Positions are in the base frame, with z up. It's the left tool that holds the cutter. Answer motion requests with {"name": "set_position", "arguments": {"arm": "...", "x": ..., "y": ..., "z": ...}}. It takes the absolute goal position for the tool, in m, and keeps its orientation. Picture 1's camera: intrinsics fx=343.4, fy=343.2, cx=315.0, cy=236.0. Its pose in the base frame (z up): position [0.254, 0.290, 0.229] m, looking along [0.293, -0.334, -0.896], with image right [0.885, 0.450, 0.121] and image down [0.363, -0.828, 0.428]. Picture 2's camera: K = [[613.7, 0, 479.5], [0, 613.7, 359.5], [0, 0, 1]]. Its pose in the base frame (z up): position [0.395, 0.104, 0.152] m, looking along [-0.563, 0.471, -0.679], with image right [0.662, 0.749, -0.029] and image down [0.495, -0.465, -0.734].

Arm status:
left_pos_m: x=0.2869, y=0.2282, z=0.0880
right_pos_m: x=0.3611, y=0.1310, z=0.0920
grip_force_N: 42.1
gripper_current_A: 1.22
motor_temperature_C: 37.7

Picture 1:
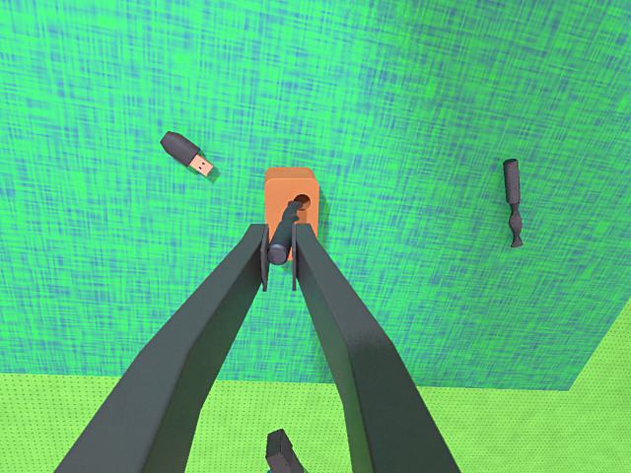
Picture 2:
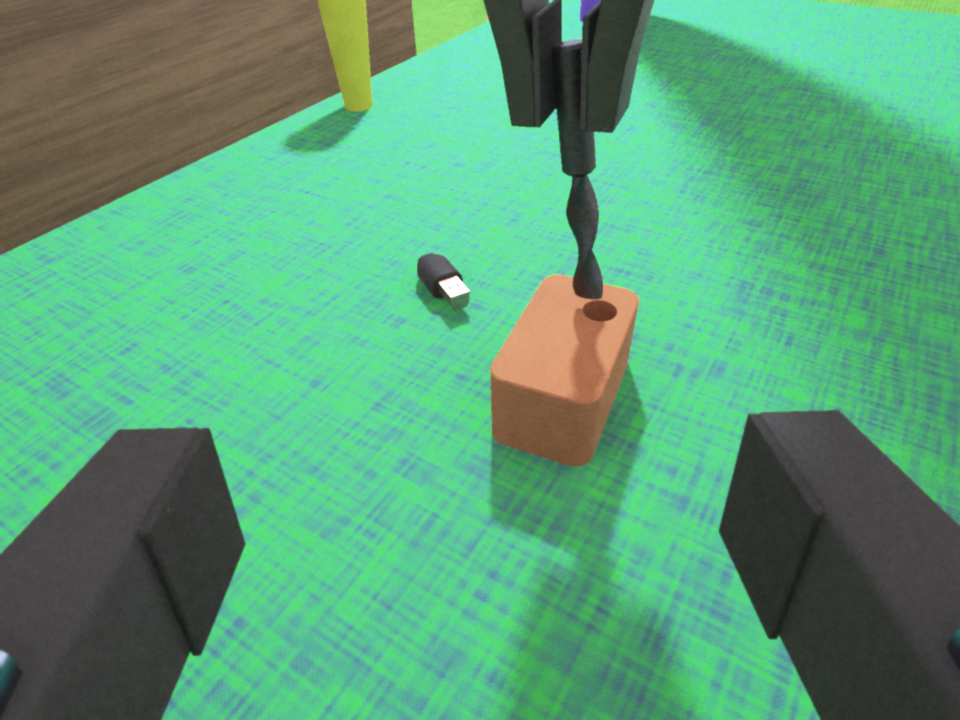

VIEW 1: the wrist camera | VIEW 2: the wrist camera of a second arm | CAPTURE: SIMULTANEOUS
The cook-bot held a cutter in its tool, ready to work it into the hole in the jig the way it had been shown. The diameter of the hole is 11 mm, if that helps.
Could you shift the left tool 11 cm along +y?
{"name": "set_position", "arguments": {"arm": "left", "x": 0.2869, "y": 0.3382, "z": 0.0880}}

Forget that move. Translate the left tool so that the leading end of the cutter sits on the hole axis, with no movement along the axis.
{"name": "set_position", "arguments": {"arm": "left", "x": 0.2910, "y": 0.2296, "z": 0.0880}}
